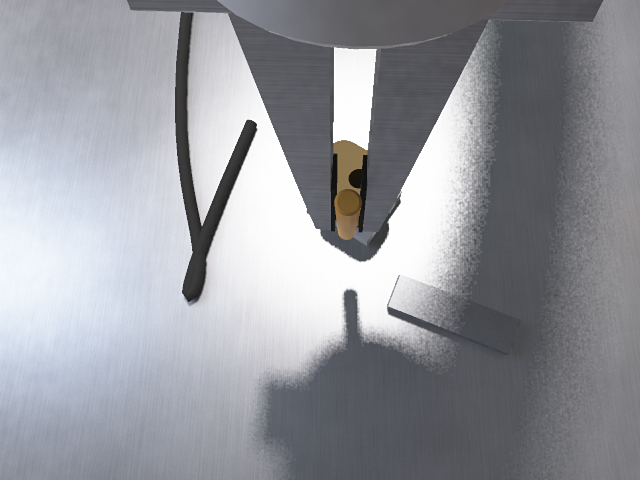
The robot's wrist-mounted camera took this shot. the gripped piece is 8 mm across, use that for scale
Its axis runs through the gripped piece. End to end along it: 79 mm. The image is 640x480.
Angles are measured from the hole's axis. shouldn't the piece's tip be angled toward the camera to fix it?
yes

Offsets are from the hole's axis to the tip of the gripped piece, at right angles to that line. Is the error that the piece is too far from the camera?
No

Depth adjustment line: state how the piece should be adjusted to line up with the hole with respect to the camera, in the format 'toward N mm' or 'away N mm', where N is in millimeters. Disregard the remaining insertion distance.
away 28 mm

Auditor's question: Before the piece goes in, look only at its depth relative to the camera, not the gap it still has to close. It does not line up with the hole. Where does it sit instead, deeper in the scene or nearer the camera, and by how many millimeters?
Nearer the camera, 28 mm

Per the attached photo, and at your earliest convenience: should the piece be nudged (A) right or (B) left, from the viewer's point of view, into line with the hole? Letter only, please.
A
